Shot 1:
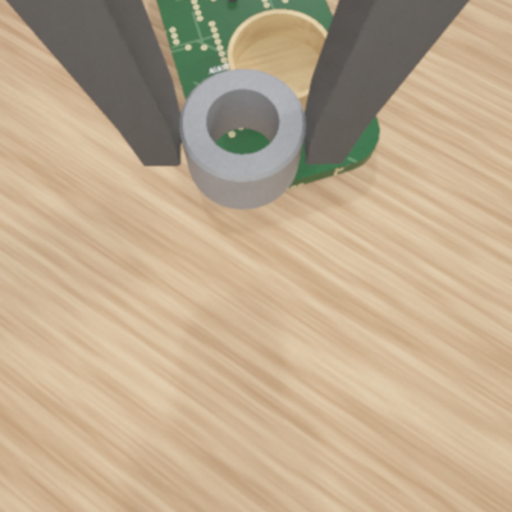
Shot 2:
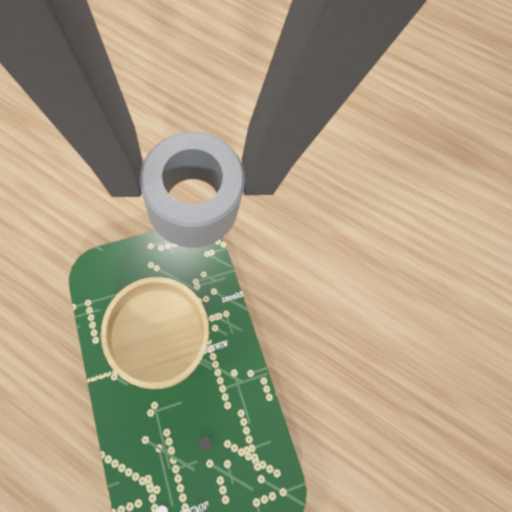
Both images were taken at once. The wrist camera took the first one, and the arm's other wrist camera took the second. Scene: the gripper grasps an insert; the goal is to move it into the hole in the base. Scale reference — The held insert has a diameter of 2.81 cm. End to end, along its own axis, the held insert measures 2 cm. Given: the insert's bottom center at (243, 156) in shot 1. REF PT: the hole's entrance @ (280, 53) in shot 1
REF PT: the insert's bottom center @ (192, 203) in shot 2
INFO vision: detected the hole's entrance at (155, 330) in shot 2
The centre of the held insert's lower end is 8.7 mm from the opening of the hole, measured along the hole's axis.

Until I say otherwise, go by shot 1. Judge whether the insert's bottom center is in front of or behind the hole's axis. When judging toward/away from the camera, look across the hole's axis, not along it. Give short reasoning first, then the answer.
Bottom at (243, 156), hole at (280, 53)
Gap along the axis ≈ 8.7 mm
Pushed straight in, it lands at (244, 169)
Its miss has a component of 115.5 px toward the viewer
Scale that way ≈ 3.18 px/mm
Offset = 115.5 / 3.18 = 36.3 mm
Answer: In front
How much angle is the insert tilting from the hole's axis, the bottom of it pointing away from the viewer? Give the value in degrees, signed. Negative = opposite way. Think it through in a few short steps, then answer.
If it were straight, the insert would be seen about 23° from end-on
It's seen about 24° from end-on
Its top leans 24 - 23 = 1° away from the viewer, so its bottom points toward the viewer
Answer: -1
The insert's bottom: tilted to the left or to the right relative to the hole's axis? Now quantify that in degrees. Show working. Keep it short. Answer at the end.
Bottom at (243, 156)
10 mm back along its center line: (243, 139)
If it were straight, that would be at (241, 140)
The difference has a component of 1.4 px to the right
At about 4.22 px/mm, that's 1.4 / 4.22 = 0.3 mm
Its top leans asin(0.3 / 10) = 2° that way, so its bottom points to the left
Answer: Left, 2°
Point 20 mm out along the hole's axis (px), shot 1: (282, 10)
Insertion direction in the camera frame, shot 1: [0.02, 0.37, 0.93]
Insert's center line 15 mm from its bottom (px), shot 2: (192, 183)
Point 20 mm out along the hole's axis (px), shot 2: (151, 319)
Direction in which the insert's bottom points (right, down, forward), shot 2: [-0.02, 0.39, 0.92]
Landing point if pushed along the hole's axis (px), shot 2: (192, 214)
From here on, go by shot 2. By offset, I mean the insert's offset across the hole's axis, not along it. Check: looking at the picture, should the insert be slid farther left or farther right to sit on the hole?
Farther left
